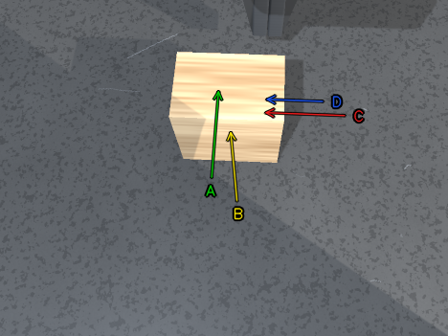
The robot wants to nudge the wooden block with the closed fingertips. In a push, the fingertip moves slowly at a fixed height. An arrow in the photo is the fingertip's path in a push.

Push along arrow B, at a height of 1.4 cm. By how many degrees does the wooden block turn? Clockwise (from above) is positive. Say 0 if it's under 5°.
0
